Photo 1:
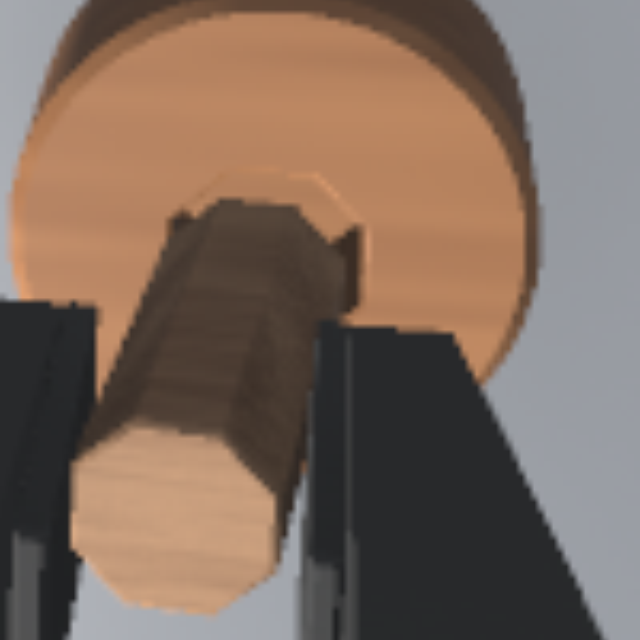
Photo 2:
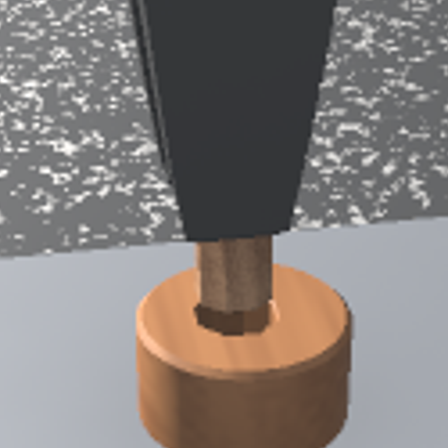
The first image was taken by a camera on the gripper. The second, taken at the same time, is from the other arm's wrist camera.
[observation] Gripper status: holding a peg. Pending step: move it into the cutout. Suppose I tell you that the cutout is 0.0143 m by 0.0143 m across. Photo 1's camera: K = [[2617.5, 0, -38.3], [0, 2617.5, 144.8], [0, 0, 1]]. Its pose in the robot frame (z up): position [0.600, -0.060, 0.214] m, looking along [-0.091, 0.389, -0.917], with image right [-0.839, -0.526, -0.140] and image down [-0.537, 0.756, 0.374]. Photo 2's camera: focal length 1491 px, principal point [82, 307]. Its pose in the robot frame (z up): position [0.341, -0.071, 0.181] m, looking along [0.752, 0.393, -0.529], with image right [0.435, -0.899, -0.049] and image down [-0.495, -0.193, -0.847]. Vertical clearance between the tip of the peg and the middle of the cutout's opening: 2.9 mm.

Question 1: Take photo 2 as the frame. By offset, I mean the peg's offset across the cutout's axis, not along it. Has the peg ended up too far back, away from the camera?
Yes
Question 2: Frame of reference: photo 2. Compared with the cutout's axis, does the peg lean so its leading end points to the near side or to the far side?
near side
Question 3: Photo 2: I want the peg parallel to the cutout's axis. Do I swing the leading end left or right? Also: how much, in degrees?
left, 1 degree
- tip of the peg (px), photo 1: [253, 281]
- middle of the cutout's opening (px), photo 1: [267, 263]
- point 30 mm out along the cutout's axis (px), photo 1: [251, 457]
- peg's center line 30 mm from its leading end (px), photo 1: [186, 478]
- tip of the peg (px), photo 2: [234, 296]
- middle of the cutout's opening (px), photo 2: [236, 312]
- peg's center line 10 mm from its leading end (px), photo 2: [233, 246]
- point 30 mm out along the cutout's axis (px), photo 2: [237, 164]
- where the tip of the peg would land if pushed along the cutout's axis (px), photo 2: [234, 310]
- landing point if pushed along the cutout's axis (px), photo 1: [255, 265]
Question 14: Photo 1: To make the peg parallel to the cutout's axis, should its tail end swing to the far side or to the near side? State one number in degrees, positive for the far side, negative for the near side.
0
